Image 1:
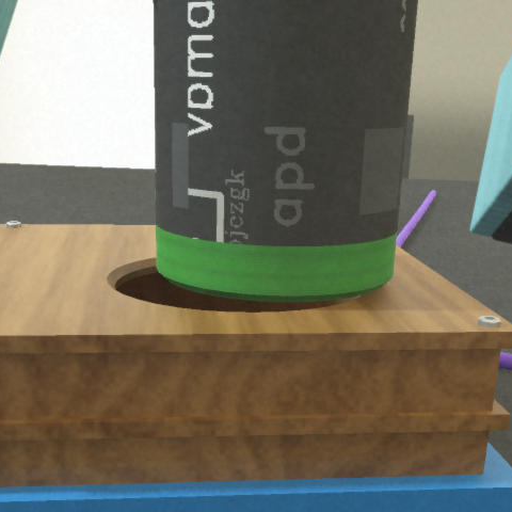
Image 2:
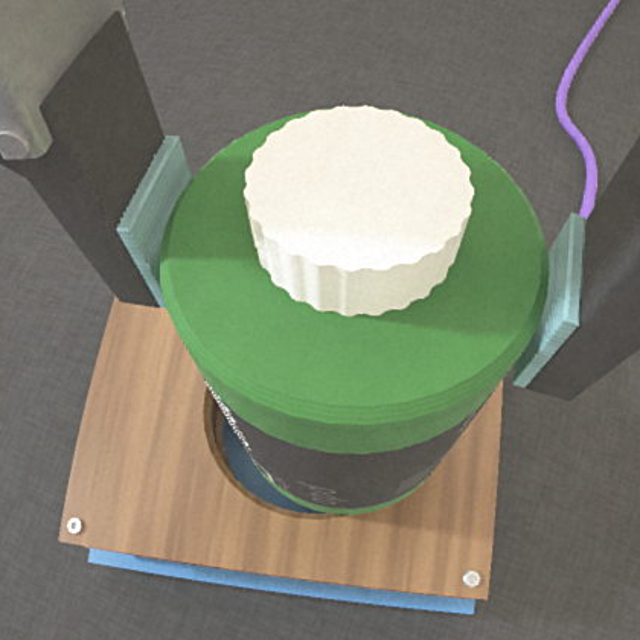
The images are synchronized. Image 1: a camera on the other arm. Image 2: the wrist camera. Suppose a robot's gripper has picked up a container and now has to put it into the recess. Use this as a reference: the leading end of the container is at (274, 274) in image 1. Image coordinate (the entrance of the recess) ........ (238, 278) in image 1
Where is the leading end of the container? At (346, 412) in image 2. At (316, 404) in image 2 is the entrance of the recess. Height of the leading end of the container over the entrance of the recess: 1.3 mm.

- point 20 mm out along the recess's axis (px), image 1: (240, 201)
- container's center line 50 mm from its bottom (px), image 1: (282, 71)
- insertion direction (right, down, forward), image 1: [-0.02, 0.93, 0.37]
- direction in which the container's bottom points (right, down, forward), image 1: [-0.02, 0.93, 0.37]
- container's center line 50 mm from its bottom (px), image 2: (350, 338)
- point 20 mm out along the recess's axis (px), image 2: (314, 379)
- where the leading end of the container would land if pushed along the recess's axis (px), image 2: (346, 413)
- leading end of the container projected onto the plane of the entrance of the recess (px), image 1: (274, 279)

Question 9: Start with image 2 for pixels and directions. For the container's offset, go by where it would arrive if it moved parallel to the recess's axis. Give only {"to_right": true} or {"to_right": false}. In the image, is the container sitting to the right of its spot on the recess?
{"to_right": true}

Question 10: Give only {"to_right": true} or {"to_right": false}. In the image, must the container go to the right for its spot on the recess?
{"to_right": false}

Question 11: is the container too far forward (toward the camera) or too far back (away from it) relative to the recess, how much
too far forward, 3 mm
